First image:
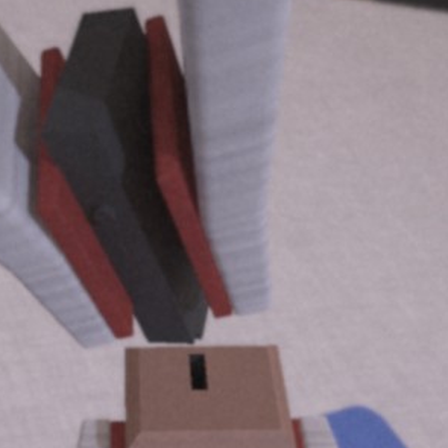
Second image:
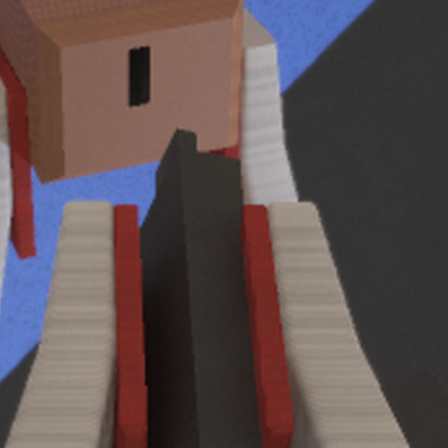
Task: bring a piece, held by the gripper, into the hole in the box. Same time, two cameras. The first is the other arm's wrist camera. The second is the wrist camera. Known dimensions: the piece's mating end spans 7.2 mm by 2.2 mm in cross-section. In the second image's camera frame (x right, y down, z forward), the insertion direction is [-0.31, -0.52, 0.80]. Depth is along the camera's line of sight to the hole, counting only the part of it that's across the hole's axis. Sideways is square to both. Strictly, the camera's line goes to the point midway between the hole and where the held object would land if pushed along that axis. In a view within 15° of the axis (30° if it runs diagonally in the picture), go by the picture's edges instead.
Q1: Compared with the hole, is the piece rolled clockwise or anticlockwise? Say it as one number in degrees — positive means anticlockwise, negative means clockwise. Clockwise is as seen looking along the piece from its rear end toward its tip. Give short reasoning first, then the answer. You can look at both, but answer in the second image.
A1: Across its tip, its midline runs from (165, 150) to (184, 154)
Matched to the hole, that would run from (164, 152) to (185, 152)
So it's rolled about 16° clockwise
So: -16
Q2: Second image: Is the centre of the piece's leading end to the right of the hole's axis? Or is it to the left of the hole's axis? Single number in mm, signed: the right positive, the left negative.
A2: -1.3
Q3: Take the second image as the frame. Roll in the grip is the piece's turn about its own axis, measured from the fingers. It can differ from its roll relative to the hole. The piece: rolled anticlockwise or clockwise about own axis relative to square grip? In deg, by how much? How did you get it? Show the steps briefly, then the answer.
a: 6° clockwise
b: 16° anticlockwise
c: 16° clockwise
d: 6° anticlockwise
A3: Across its tip, its midline runs from (165, 150) to (184, 154)
Square in the fingers, that would run from (164, 152) to (185, 152)
So it's rolled about 16° clockwise
So: c
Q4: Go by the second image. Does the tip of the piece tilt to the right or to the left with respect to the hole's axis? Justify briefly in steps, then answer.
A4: Tip at (174, 152)
30 mm back along its center line: (191, 393)
If it were straight, that would be at (295, 334)
The difference has a component of 120.9 px to the left
At about 11.21 px/mm, that's 120.9 / 11.21 = 10.8 mm
Its rear end leans asin(10.8 / 30) = 21° that way, so its tip points to the right
So: Right
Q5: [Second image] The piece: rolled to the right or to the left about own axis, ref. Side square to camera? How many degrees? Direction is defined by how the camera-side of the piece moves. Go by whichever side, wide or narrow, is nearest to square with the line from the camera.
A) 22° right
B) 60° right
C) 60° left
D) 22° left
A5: A
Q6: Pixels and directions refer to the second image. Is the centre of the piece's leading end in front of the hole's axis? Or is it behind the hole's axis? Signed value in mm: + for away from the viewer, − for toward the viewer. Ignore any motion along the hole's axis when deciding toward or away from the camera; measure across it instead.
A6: 1.3
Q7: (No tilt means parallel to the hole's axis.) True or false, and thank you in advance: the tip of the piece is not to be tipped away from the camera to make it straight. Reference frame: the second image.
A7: False
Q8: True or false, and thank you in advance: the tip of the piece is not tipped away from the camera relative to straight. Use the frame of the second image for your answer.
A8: True
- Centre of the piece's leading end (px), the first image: (199, 318)
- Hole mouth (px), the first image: (198, 371)
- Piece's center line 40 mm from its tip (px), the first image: (105, 105)
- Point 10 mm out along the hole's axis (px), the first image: (201, 324)
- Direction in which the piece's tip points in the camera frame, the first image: [0.30, 0.49, 0.82]
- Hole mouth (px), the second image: (138, 76)
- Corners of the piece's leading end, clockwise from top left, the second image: (176, 127), (196, 131), (173, 176), (154, 173)
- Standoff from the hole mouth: 12.8 mm
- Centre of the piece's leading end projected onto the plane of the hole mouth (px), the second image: (134, 91)
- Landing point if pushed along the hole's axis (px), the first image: (195, 380)
